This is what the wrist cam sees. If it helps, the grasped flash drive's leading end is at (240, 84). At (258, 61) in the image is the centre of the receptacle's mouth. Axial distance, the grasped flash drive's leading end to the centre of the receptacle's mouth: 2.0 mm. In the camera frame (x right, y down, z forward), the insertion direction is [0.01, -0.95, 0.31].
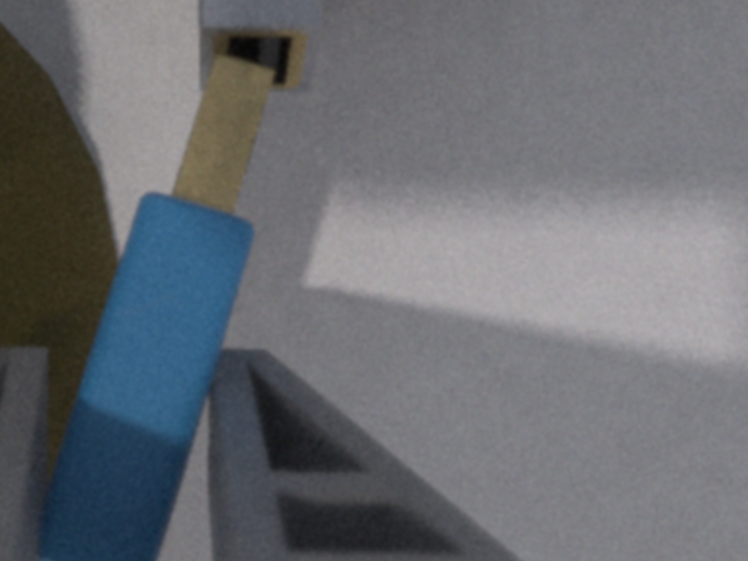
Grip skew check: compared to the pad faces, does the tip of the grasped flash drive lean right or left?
Right
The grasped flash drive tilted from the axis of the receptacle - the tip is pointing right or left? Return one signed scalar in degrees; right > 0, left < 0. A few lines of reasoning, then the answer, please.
Tip at (240, 84)
30 mm back along its center line: (123, 466)
If it were straight, that would be at (247, 487)
The difference has a component of 123.4 px left
At about 14.06 px/mm, that's 123.4 / 14.06 = 8.8 mm
Its back end leans asin(8.8 / 30) = 17° that way, so its tip points right
So: 17
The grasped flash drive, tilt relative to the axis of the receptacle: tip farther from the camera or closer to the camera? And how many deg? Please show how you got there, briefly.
If it were straight, the grasped flash drive would be seen about 73° from end-on
It's seen about 72° from end-on
Its back end leans 73 - 72 = 1° closer to the camera, so its tip points farther from the camera
So: Farther, 1 degree
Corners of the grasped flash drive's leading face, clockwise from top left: (216, 50), (275, 67), (262, 115), (208, 99)
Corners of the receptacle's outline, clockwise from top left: (227, 35), (292, 35), (285, 84), (226, 85)
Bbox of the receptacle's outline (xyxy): [226, 35, 292, 85]
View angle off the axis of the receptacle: 72 degrees
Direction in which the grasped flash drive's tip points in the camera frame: [0.30, -0.90, 0.30]
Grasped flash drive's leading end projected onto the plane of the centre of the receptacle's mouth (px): (239, 59)
